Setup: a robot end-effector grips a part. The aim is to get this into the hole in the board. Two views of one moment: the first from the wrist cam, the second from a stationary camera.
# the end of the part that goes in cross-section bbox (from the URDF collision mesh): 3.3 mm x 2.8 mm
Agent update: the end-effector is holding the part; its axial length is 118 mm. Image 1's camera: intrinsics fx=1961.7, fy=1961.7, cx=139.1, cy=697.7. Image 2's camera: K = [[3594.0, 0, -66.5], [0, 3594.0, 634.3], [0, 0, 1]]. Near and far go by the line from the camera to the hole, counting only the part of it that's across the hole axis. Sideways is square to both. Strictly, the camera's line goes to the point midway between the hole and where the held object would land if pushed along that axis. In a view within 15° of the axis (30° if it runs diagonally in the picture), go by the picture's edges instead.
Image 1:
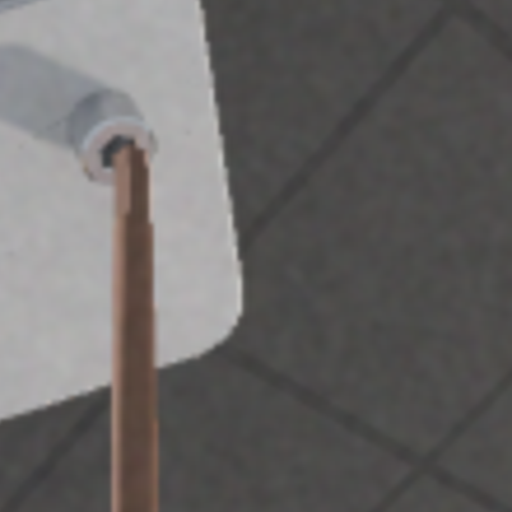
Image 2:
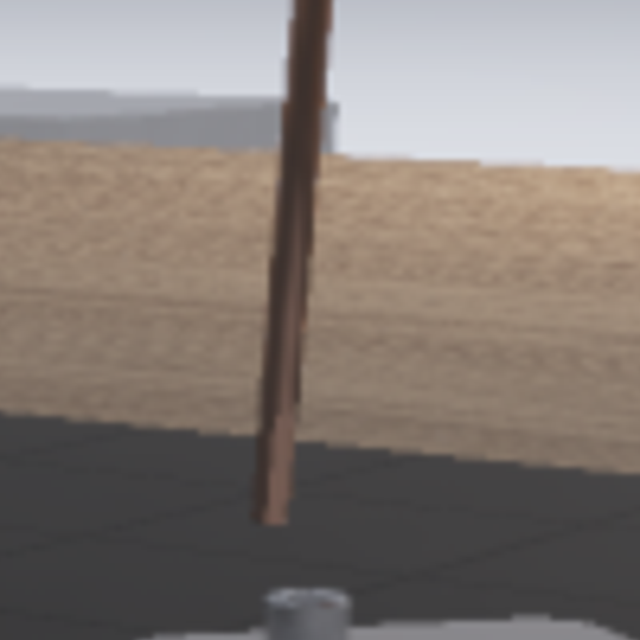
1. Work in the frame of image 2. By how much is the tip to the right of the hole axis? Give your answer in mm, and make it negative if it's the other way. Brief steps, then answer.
Tip at [269, 518], hole at [308, 595]
Gap along the axis ≈ 6.6 mm
Pushed straight in, it lands at [267, 597]
Its miss has a component of 40.5 px to the left
Scale that way ≈ 12.12 px/mm
Offset = 40.5 / 12.12 = 3.3 mm
Answer: -3.3
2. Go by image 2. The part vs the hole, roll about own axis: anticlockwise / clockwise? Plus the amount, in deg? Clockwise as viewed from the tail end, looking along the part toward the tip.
Can't tell exactly from this view: probably between 8 degrees clockwise and 24 degrees anticlockwise. I'd look again from closer, or from another side.
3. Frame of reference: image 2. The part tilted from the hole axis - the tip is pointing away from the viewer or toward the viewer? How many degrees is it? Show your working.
If it were straight, the part would be seen about 81° from end-on
It's seen about 64° from end-on
Its tail end leans 81 - 64 = 17° toward the viewer, so its tip points away from the viewer
Answer: Away, 17 degrees
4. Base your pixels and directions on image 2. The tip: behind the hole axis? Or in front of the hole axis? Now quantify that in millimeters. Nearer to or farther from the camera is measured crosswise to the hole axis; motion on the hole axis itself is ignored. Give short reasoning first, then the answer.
Image 2: tip at [269, 518], hole at [308, 595]
Image 1: tip at [132, 160], hole at [119, 154]
Let g be the gap along the axis, d the offset away from image 2's camera, and s the offset to the right in image 2
s ≈ -3.3 mm
In image 2 it looks 6.3 mm out along the axis: 0.98 g + 0.18 d = 6.3
In image 1 it looks 0.7 mm across the axis (right is positive): 0.82 d - 0.57 s = 0.7
Solving: g = 6.7 mm, d = -1.4 mm
Answer: In front, 1.4 mm
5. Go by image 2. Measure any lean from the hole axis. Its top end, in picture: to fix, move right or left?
left
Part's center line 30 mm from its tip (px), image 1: [134, 387]
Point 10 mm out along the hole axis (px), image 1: [153, 216]
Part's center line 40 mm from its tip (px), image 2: [308, 52]
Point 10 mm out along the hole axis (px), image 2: [311, 476]
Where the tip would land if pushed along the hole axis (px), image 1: [110, 119]
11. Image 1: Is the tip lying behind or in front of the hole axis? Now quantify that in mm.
In front, 3.6 mm
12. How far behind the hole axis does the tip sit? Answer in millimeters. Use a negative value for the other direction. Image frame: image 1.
-3.6
